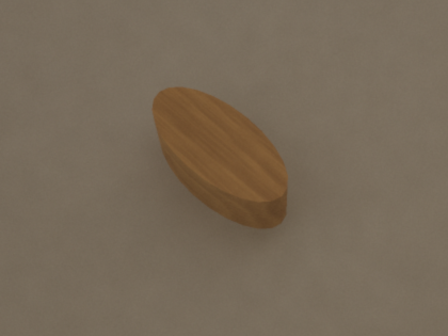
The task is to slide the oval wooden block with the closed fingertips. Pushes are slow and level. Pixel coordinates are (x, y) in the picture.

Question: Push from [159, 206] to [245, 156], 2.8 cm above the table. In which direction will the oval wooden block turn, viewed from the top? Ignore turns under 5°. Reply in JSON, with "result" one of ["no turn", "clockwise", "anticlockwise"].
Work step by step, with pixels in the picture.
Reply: In the picture, it goes mostly right.
The center of mass is at [219, 156]. Projected to the push's height, it's at [218, 148].
The push's line passes below the center of mass.
Pushing right, below the center of mass, turns it counterclockwise.
Answer: {"result": "anticlockwise"}
